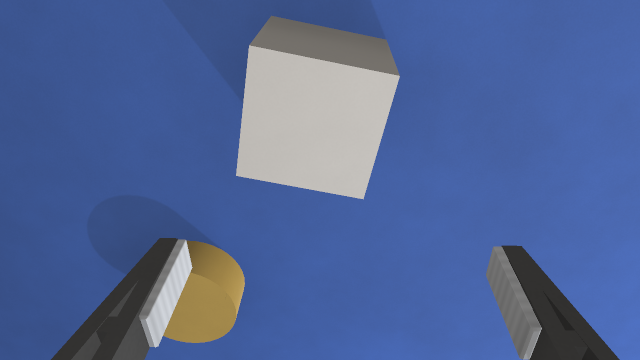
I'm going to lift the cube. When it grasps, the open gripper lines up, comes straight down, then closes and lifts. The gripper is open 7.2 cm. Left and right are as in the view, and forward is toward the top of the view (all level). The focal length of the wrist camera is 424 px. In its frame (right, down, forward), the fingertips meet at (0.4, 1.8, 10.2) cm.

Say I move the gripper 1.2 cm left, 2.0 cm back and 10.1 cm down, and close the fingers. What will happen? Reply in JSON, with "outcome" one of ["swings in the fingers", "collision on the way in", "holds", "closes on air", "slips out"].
{"outcome": "holds"}

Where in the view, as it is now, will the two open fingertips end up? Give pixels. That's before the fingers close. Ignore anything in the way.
(235, 141) and (389, 143)
